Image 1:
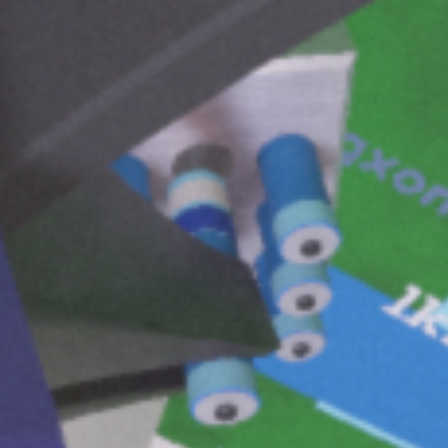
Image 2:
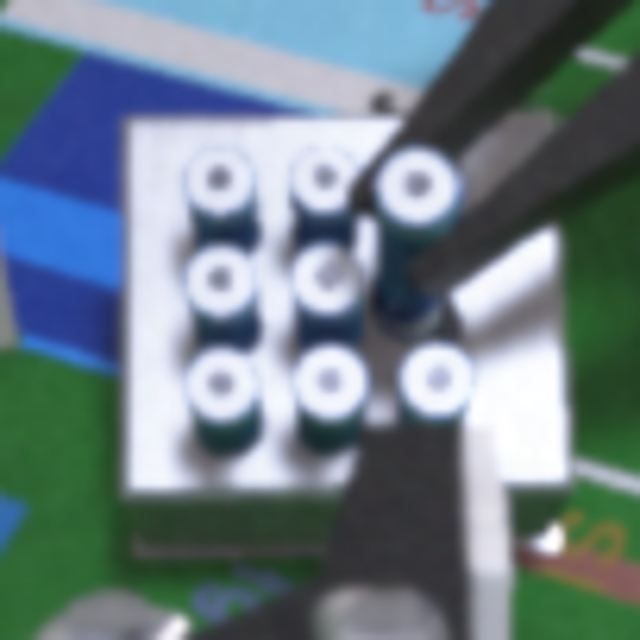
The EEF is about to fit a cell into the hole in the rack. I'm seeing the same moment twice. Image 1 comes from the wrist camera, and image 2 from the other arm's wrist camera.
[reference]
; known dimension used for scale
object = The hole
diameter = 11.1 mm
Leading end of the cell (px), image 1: [197, 190]
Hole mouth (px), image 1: [203, 165]
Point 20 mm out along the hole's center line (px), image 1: [218, 253]
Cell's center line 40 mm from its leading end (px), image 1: [222, 385]
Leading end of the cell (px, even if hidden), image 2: [404, 308]
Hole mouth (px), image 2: [427, 323]
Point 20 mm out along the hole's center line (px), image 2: [434, 278]
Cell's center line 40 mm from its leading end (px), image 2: [416, 199]
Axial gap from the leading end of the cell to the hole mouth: 2.6 mm
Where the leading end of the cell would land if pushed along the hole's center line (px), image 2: [404, 314]
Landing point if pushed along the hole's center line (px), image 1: [195, 180]
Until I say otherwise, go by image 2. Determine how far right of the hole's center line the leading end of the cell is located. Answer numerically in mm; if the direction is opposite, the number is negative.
-3.6
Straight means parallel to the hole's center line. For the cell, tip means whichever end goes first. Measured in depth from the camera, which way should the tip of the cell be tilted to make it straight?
Away from the camera
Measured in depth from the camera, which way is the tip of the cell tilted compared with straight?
Toward the camera
